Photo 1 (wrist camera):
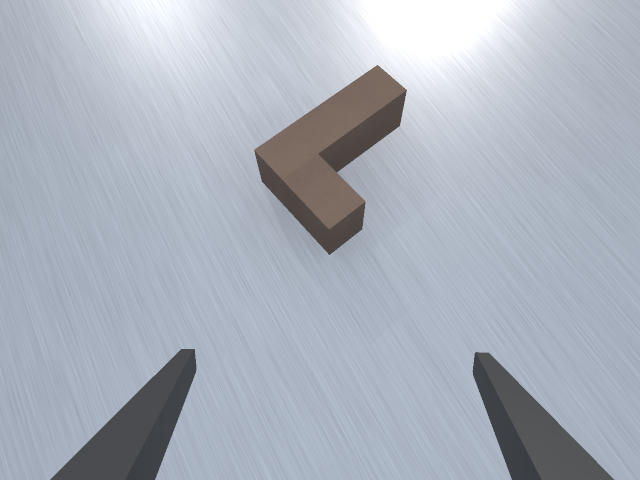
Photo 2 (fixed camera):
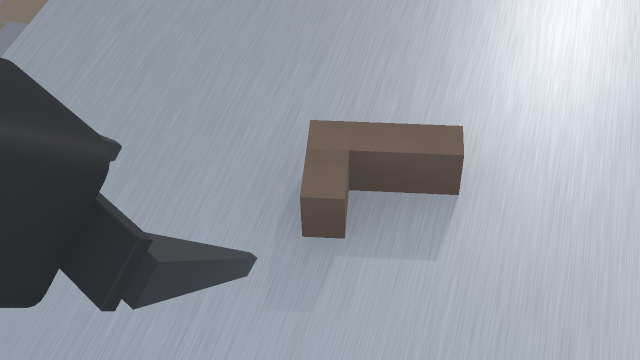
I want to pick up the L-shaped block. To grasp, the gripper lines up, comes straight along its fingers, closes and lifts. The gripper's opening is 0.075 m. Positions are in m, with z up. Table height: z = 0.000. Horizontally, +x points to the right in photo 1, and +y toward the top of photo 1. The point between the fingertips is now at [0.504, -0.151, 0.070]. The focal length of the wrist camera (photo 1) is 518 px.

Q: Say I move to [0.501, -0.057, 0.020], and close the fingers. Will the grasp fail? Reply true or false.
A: false

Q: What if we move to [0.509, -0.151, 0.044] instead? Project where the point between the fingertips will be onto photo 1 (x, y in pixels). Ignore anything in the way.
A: [349, 376]

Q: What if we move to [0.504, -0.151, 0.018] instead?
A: [333, 388]

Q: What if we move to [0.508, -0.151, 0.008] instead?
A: [344, 392]

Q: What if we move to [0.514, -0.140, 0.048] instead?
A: [365, 339]
